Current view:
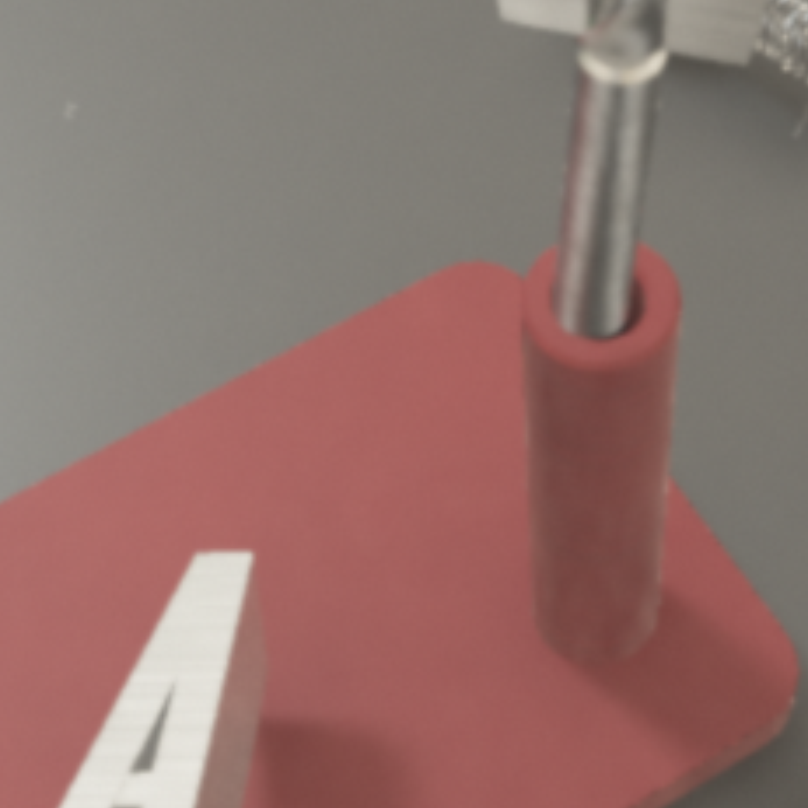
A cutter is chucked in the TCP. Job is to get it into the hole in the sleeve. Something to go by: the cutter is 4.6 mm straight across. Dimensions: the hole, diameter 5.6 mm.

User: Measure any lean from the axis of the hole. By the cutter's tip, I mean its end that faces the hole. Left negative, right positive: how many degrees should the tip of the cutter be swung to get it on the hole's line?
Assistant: 3°
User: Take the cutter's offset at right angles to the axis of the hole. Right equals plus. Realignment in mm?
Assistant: 1 mm
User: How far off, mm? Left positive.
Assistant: 1 mm
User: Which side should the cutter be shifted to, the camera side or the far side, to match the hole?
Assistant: The far side, 3 mm.
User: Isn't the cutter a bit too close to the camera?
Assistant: Yes
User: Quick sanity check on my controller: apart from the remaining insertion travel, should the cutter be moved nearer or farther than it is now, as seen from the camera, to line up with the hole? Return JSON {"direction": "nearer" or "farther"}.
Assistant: {"direction": "farther"}
